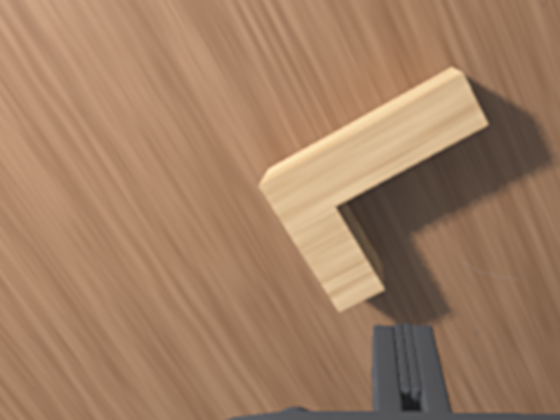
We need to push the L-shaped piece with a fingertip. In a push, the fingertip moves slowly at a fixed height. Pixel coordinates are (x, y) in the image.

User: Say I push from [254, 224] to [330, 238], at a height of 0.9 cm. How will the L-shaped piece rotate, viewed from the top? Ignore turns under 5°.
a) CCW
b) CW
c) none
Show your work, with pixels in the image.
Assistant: In the image, it goes mostly right.
The center of mass is at [360, 181].
The push's line passes below the center of mass.
Pushing right, below the center of mass, turns it counterclockwise.
Answer: a
